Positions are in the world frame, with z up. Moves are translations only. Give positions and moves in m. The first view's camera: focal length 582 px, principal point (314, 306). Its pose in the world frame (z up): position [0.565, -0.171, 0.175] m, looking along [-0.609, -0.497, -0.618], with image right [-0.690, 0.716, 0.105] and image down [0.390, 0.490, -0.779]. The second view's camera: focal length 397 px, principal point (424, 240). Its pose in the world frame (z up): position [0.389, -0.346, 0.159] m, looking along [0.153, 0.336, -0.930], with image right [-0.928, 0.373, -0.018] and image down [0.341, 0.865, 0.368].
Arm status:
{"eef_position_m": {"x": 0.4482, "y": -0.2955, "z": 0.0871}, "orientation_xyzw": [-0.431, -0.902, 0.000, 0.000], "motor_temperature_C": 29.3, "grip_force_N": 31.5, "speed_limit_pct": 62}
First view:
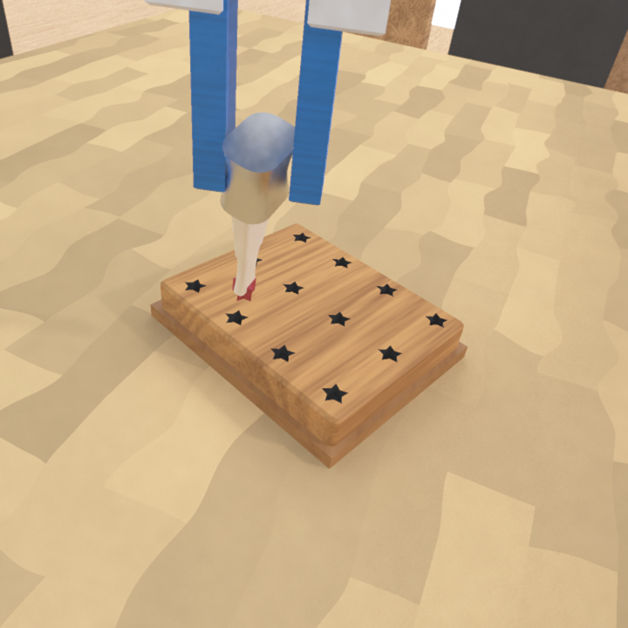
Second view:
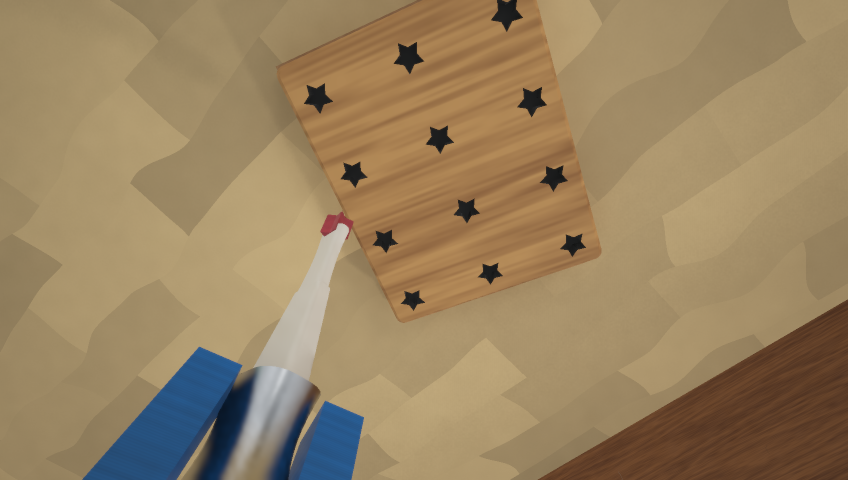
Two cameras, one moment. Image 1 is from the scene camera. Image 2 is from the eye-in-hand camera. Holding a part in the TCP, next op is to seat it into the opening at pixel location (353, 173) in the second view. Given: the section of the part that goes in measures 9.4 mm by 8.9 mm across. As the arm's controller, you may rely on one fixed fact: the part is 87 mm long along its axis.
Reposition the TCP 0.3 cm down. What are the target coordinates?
{"x": 0.4482, "y": -0.2955, "z": 0.0841}
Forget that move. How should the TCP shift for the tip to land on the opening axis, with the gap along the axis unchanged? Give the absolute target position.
{"x": 0.4427, "y": -0.3061, "z": 0.0871}
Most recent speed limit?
62%
